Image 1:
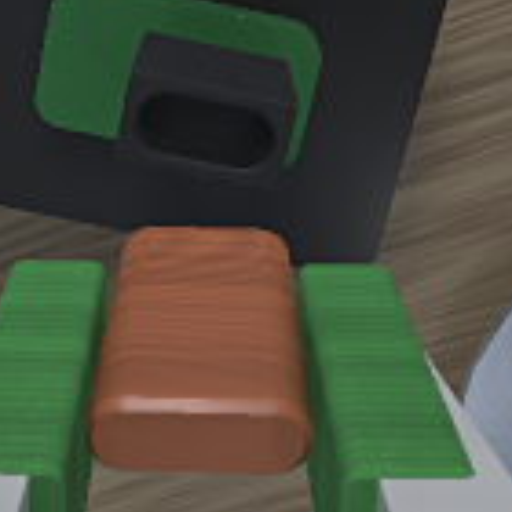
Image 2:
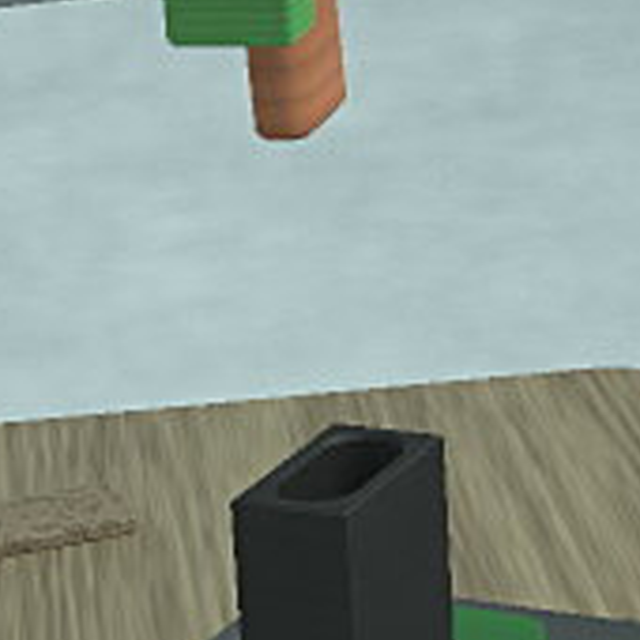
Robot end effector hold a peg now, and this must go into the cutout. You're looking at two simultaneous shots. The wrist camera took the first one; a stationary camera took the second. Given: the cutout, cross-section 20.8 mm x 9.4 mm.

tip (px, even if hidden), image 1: (205, 253)
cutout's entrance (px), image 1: (205, 132)
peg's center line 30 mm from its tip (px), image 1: (198, 421)
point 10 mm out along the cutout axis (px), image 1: (203, 154)
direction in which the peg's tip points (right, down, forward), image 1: [0.01, -0.28, 0.96]
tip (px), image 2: (302, 120)
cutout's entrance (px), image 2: (338, 466)
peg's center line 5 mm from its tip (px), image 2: (297, 75)
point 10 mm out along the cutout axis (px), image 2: (333, 382)
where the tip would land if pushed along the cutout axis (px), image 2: (325, 468)
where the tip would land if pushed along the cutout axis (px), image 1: (211, 141)
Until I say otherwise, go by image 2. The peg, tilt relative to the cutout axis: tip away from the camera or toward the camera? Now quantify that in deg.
toward, 1°
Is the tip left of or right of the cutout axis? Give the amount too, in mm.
left, 2 mm
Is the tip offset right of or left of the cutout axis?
left
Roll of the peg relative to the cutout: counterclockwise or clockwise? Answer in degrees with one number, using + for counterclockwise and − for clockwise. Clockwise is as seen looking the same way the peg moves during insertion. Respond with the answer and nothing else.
+11
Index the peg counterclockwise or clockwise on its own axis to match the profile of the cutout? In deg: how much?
clockwise, 11°
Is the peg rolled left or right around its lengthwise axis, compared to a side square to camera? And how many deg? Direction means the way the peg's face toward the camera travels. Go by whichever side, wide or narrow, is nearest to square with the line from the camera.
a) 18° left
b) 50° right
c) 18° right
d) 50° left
a
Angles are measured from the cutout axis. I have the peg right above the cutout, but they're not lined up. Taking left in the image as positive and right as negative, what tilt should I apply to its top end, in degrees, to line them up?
-2°
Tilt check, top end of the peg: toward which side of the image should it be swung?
Right
